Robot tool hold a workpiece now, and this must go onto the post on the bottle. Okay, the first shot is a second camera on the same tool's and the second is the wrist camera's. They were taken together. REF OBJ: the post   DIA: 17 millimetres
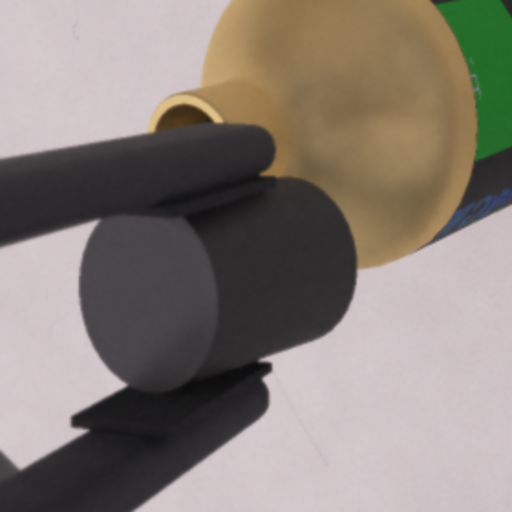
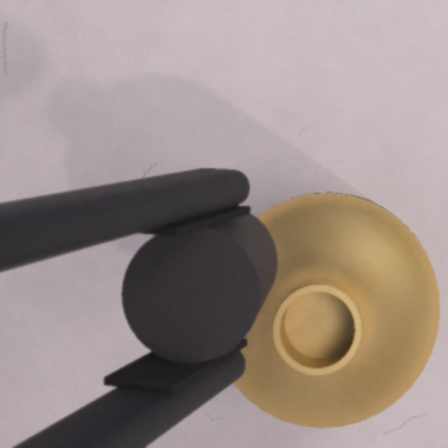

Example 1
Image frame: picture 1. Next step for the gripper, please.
Swing the workpiece's back end 6° toward the bottom of the picture and 3° away from the viewer, pivoting on its leading end. Shift the workpiece 17.7 mm toward the top of the picture and 12.9 mm away from the viewer. Then slide it straight on.
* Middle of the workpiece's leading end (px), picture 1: [292, 259]
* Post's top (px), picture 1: [189, 153]
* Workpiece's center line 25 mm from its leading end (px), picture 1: [148, 294]
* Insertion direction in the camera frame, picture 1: [0.51, -0.12, 0.85]
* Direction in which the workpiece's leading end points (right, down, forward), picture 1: [0.50, 0.01, 0.86]
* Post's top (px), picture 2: [317, 329]
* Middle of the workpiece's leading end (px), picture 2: [219, 262]
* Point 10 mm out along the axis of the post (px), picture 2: [314, 338]
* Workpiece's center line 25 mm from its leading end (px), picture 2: [191, 293]
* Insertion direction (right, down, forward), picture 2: [-0.04, 0.11, 0.99]
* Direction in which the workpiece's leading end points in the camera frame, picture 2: [-0.03, -0.01, 1.00]
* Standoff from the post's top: 1.4 mm
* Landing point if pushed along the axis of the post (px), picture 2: [220, 261]
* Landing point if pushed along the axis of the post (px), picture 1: [299, 256]
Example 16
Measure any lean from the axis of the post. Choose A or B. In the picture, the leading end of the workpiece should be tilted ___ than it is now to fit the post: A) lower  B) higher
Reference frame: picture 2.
A
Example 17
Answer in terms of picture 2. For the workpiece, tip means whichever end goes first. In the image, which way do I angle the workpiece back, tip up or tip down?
Tip down
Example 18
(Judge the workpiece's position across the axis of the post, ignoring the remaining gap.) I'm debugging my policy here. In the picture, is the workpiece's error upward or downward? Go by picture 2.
Upward
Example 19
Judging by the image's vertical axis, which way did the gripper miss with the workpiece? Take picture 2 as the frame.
Up
